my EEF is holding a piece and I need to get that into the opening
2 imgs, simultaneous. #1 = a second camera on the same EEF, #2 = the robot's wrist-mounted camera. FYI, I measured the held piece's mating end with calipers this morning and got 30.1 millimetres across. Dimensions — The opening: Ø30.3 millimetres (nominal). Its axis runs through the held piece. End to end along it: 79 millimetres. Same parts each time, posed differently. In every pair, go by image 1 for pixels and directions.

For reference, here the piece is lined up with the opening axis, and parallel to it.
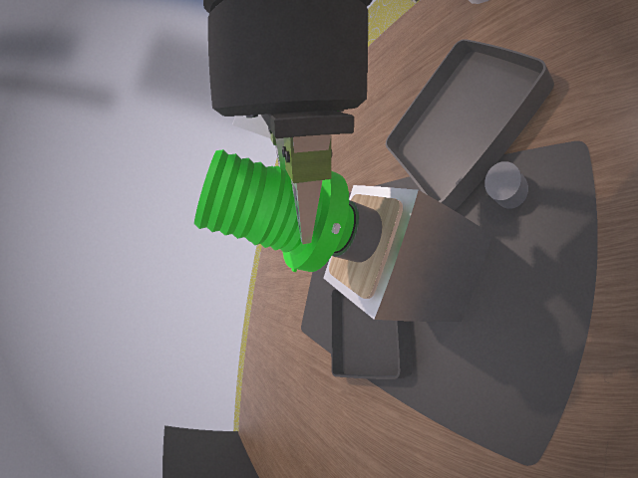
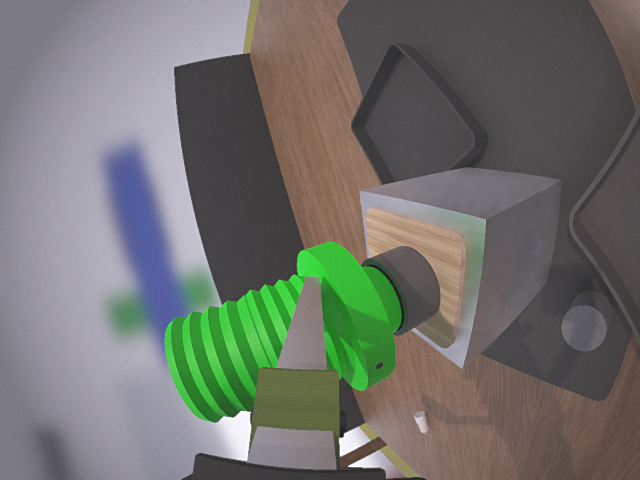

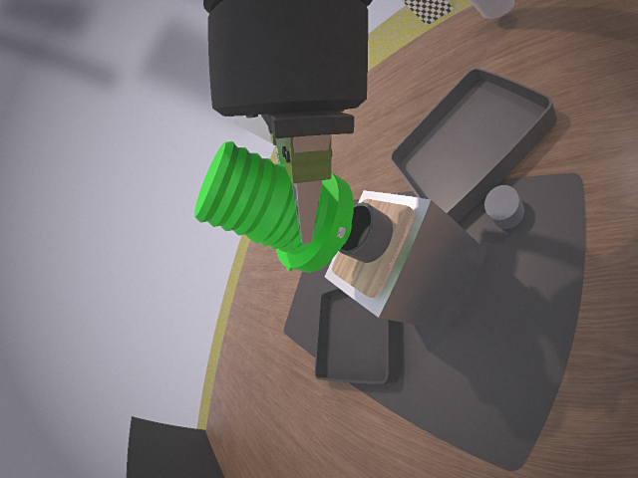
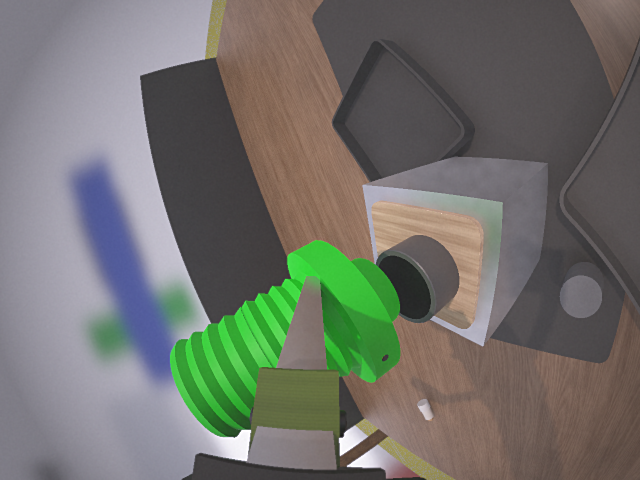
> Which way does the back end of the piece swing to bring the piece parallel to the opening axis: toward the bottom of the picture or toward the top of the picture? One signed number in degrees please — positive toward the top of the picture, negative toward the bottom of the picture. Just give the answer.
2
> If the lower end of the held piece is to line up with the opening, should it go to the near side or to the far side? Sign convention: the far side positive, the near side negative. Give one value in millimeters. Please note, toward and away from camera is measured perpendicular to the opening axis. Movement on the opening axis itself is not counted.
-2.4
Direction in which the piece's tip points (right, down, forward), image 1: [0.75, 0.29, 0.60]

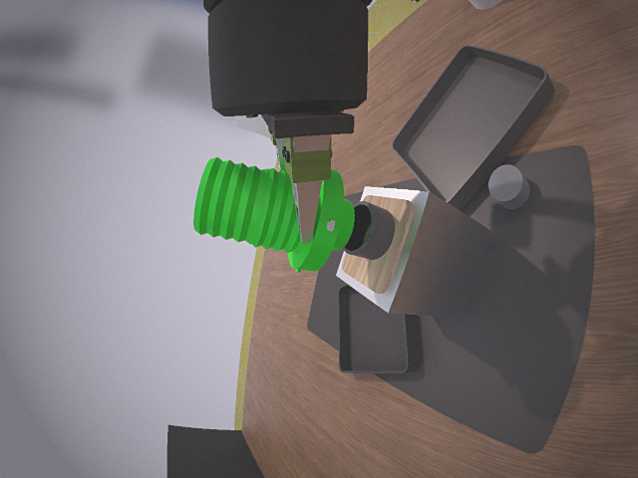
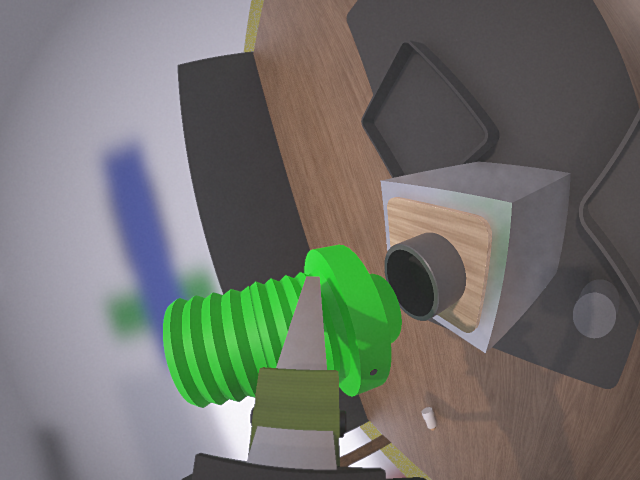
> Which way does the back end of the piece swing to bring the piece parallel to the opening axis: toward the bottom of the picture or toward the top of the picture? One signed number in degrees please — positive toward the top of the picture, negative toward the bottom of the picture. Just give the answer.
4
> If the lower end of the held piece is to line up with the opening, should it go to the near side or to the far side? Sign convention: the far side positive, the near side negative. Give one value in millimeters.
6.5
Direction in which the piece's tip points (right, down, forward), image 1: [0.91, 0.19, 0.37]

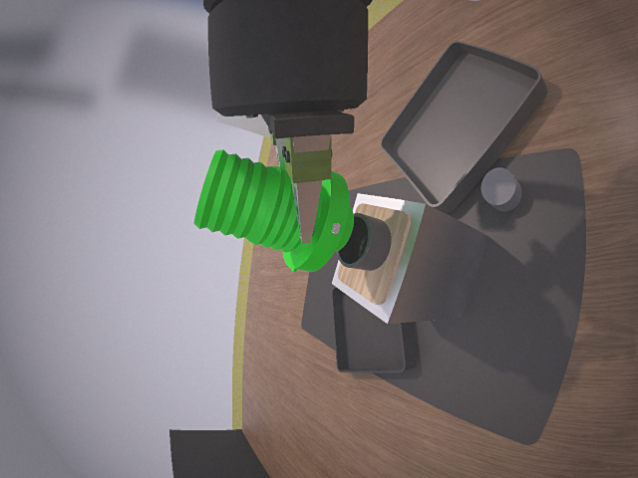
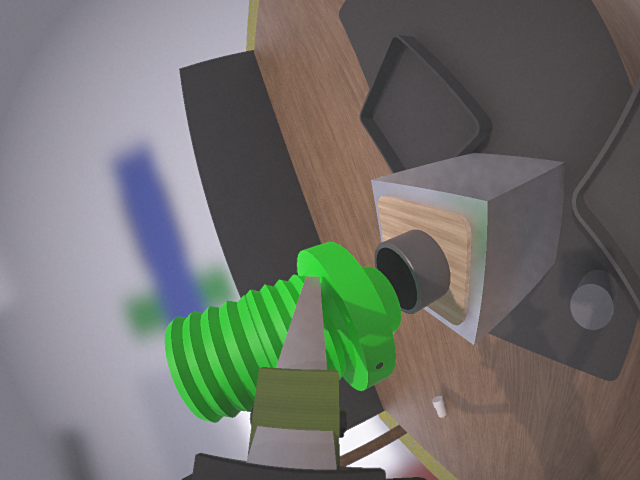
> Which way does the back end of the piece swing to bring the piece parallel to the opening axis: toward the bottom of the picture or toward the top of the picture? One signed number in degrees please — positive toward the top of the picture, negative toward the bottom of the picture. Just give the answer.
-3
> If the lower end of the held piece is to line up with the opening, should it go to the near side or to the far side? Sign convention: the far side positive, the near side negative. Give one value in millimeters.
1.8
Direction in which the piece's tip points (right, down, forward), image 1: [0.85, 0.24, 0.47]

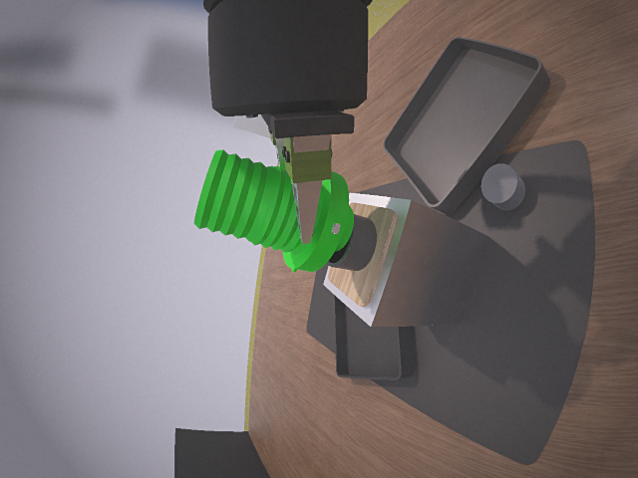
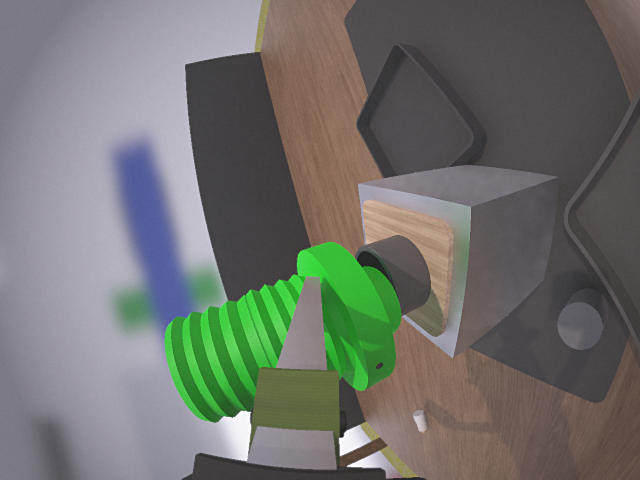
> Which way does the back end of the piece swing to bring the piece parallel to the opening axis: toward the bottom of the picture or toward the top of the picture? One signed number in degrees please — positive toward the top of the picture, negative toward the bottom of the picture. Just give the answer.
-2
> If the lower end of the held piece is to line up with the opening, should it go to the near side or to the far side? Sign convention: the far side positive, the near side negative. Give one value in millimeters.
3.5
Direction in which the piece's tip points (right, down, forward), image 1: [0.85, 0.24, 0.47]
